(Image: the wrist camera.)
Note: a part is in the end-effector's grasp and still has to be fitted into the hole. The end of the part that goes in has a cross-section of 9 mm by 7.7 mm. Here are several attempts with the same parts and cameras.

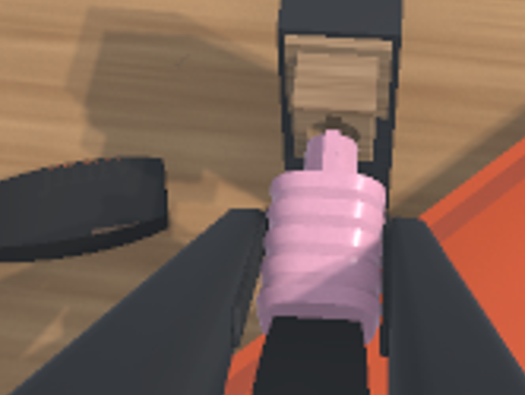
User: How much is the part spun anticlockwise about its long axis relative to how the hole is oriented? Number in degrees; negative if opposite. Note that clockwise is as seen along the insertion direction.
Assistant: 0
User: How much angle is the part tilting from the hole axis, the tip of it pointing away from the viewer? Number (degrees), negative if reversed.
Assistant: 0
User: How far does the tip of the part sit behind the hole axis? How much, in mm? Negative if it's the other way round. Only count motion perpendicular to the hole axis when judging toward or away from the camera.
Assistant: 0.0

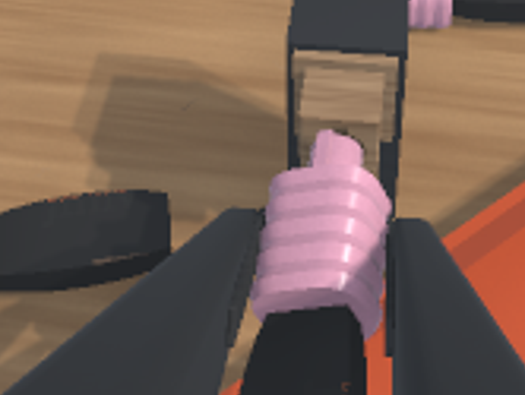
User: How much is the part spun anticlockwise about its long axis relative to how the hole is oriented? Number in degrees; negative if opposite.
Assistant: 22
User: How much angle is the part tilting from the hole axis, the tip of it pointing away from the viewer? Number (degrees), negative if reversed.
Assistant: -1
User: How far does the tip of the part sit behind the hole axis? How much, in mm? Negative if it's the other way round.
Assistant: -2.1

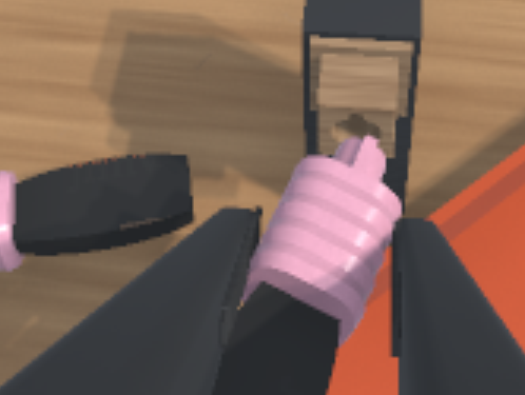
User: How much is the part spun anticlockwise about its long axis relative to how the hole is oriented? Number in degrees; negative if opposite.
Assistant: -15
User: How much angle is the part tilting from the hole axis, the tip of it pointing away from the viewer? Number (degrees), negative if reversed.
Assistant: 8
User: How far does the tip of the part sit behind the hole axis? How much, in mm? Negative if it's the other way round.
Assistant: -4.4

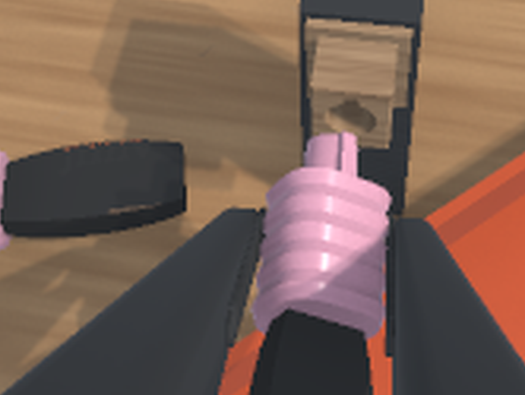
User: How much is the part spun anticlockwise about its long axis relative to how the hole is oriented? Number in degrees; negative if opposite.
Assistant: -30
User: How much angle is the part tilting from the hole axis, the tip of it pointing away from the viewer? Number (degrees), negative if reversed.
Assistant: -1
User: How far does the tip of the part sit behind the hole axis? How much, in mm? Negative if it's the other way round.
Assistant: 1.3

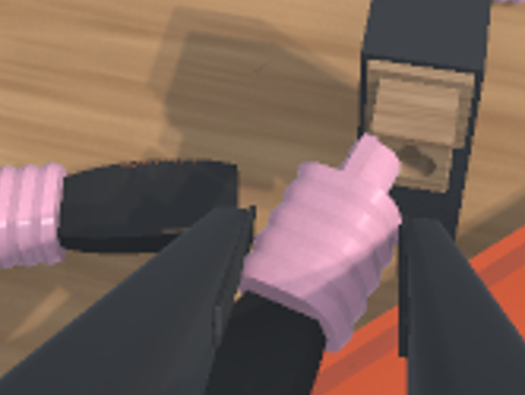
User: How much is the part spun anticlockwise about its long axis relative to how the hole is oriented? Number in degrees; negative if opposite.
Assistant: 14
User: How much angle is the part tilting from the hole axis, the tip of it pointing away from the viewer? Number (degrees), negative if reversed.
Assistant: -1
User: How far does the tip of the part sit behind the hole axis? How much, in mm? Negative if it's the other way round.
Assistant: -3.2

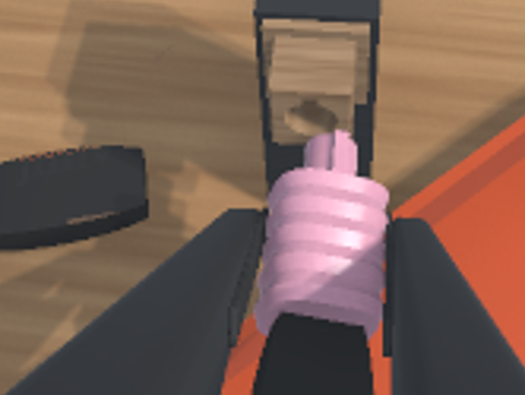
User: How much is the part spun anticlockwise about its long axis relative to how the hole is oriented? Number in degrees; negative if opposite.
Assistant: -17
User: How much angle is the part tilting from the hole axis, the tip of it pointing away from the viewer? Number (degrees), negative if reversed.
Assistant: -1
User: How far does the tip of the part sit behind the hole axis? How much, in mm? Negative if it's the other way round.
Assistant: 3.0

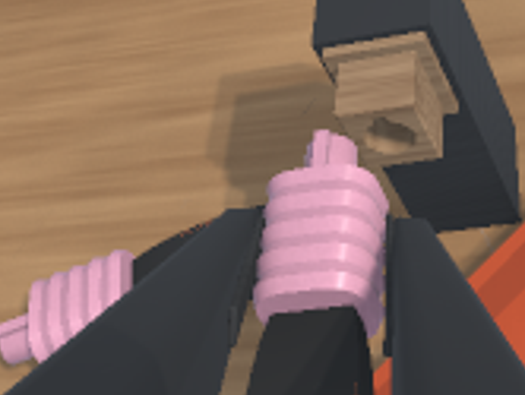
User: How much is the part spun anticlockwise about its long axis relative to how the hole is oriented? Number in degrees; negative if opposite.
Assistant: -2
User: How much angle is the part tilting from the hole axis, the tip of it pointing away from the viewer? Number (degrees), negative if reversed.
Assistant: 3
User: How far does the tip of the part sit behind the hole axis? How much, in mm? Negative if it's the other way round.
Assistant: 2.8

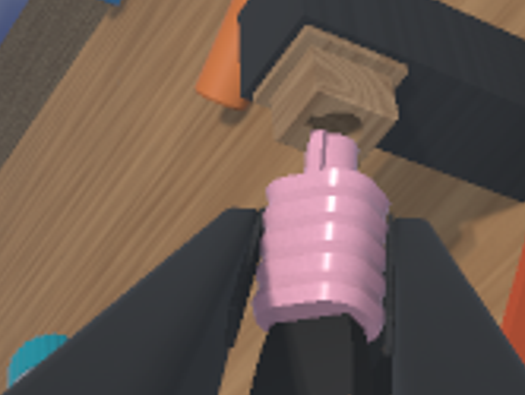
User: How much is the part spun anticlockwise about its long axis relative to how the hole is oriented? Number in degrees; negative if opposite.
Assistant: -32
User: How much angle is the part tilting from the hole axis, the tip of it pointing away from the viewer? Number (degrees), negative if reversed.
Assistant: -12
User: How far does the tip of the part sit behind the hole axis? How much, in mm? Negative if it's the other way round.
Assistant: 1.0
